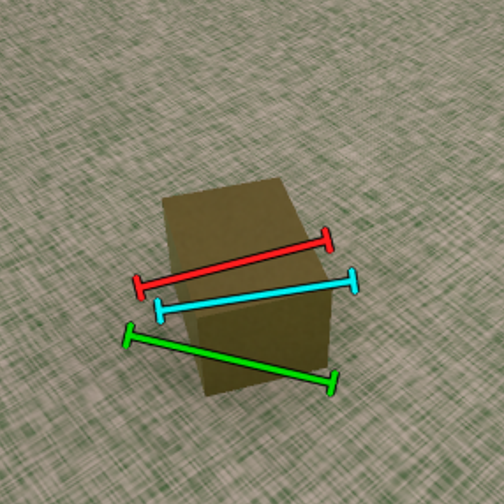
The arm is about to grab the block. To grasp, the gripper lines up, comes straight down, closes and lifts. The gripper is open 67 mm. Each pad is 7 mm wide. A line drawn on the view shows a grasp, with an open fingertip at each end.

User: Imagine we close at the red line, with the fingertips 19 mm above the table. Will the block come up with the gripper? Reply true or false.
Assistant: true
